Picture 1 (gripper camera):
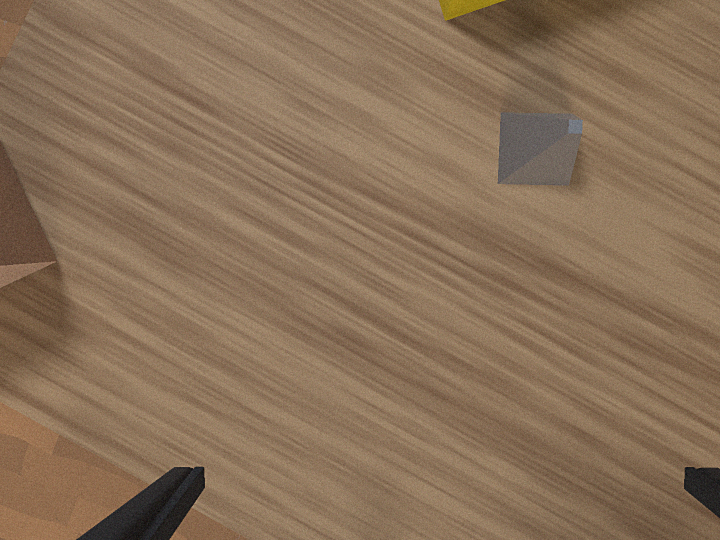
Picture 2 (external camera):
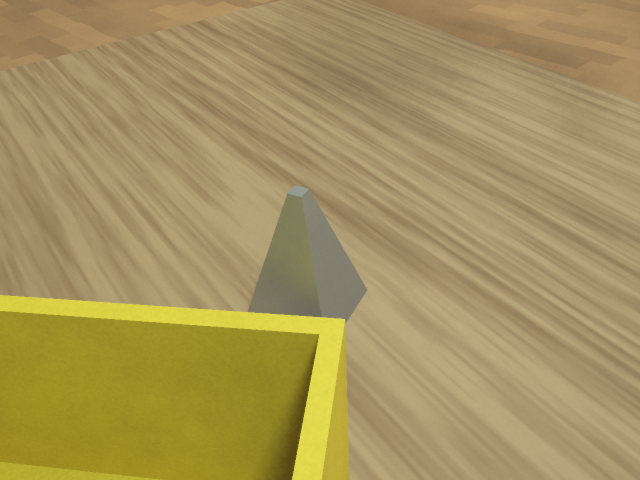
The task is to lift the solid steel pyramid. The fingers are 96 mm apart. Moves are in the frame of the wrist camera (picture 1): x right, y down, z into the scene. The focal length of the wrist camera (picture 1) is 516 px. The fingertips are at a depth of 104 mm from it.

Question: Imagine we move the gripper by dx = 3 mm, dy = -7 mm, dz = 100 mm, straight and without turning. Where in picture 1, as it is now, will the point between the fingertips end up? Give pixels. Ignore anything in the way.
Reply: (409, 359)

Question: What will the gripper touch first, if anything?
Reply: Nothing

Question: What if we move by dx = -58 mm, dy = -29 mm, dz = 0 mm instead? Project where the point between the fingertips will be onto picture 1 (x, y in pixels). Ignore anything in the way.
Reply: (151, 331)

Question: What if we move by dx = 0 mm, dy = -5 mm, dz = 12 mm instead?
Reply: (432, 431)

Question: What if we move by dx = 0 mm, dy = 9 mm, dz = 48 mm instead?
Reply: (415, 441)

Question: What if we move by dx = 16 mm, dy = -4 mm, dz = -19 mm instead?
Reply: (553, 500)

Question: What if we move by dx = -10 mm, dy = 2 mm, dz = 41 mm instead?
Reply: (381, 426)
